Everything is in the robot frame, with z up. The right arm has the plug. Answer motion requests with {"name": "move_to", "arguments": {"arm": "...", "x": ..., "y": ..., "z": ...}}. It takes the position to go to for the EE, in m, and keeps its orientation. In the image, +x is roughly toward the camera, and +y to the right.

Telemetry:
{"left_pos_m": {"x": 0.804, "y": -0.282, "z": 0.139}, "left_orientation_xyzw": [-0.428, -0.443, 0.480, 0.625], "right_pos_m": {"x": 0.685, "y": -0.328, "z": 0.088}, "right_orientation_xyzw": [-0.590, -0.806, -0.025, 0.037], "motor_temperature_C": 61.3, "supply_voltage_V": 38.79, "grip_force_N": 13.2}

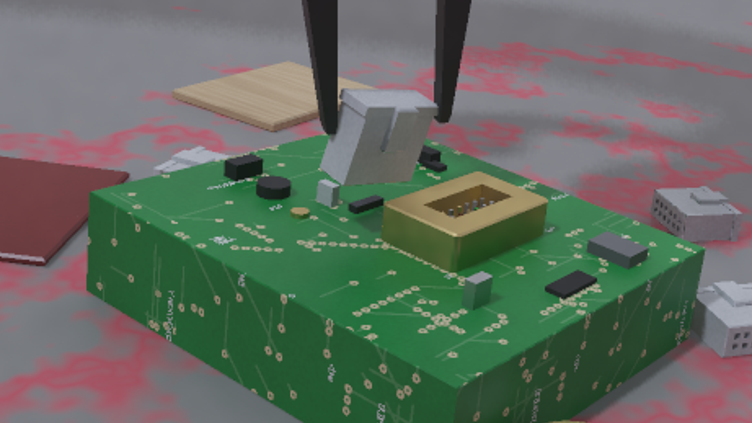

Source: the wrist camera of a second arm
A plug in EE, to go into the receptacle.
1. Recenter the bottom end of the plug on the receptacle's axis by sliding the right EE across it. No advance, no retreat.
{"name": "move_to", "arguments": {"arm": "right", "x": 0.687, "y": -0.307, "z": 0.088}}
